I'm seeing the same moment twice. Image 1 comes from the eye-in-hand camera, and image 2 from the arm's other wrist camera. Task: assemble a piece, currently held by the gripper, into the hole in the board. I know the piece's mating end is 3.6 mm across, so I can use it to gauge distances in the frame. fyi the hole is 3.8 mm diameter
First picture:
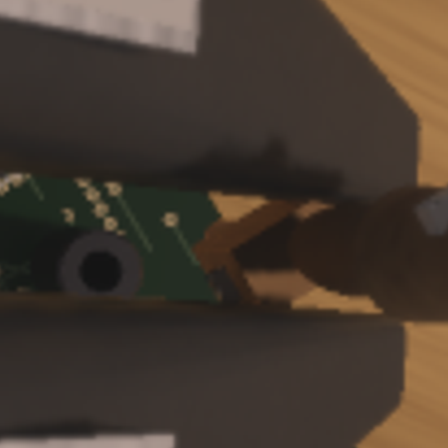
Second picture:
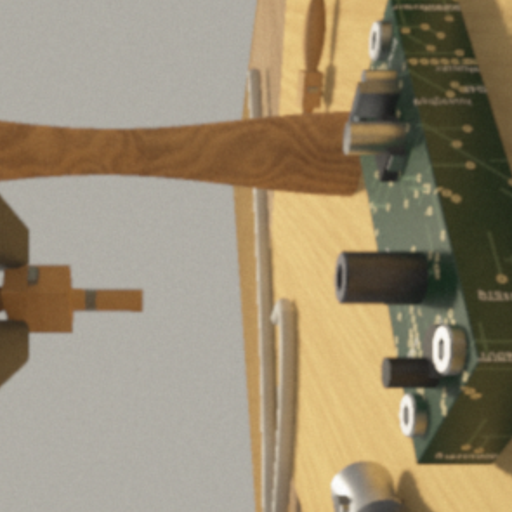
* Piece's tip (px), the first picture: [223, 241]
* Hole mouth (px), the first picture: [101, 271]
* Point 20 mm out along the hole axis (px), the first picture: [157, 279]
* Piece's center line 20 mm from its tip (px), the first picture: [305, 246]
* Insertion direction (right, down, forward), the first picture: [-0.50, -0.10, 0.86]
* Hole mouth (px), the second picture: [339, 277]
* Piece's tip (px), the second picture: [142, 300]
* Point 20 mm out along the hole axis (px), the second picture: [207, 276]
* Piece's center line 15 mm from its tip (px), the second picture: [46, 299]
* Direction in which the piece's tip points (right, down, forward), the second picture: [1.00, 0.01, 0.00]
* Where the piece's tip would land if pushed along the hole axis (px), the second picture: [335, 302]
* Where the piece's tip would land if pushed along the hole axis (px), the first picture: [131, 235]
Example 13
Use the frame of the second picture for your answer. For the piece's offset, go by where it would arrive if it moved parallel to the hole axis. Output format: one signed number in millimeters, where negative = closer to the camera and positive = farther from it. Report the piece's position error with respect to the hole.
2.5
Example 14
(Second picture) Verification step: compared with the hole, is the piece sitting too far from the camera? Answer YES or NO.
YES
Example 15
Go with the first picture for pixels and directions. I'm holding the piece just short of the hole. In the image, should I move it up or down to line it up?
down
